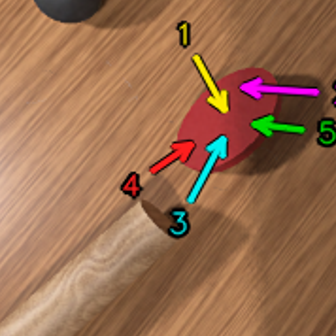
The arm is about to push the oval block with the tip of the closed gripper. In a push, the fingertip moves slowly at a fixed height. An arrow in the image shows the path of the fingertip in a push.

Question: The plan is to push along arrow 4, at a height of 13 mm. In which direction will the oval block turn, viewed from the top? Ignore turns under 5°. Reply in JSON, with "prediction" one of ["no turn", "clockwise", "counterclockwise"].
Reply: {"prediction": "no turn"}
